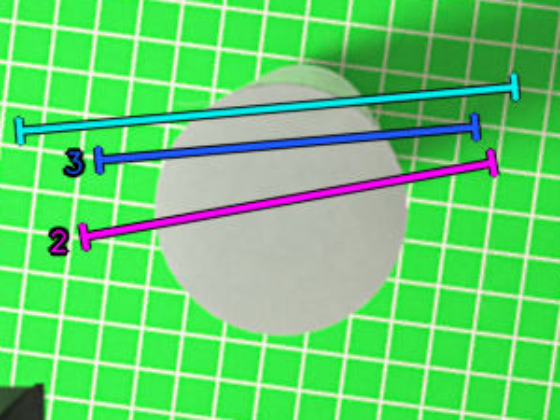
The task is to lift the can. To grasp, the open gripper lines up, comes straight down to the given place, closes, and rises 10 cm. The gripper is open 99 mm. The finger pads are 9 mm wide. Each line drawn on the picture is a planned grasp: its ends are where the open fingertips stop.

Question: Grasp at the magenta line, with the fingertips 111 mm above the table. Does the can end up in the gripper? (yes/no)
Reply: yes
